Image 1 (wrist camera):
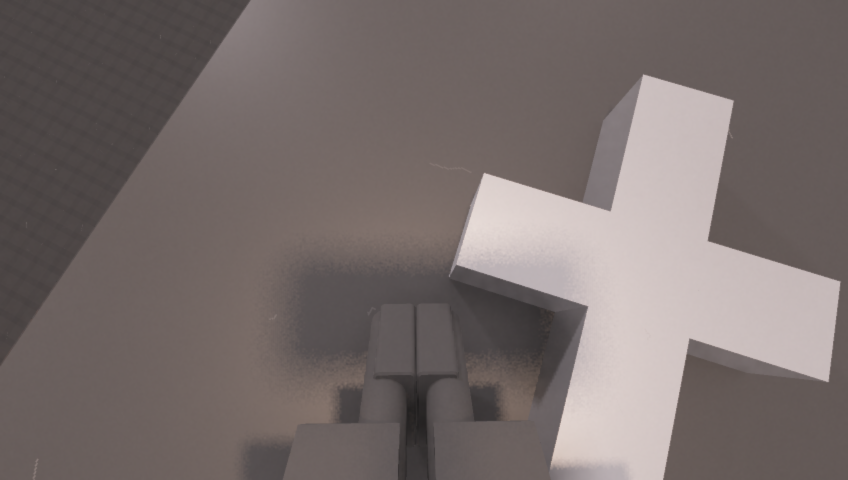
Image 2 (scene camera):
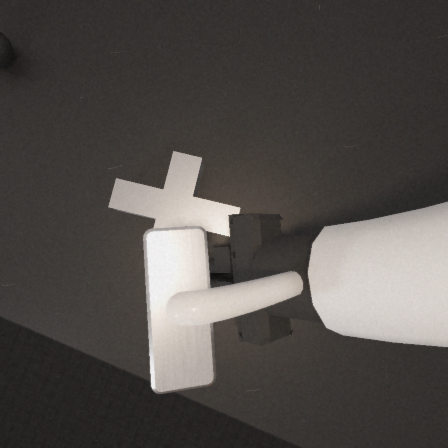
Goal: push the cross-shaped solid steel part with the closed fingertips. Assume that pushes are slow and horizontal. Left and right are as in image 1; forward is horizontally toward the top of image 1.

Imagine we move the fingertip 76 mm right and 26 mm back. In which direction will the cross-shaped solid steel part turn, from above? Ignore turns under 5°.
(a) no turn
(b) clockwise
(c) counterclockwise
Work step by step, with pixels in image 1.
The push goes from (416, 338) to (680, 432).
In image 1, it goes mostly right.
The center of mass is at (624, 279). Projected to the push's height, it's at (619, 280).
The push's line passes below the center of mass.
Pushing right, below the center of mass, turns it counterclockwise.
Answer: c

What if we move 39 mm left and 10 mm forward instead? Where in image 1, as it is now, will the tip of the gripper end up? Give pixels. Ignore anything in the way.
(285, 304)

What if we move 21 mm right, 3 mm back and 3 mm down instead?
(487, 350)

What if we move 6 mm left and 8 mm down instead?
(396, 338)
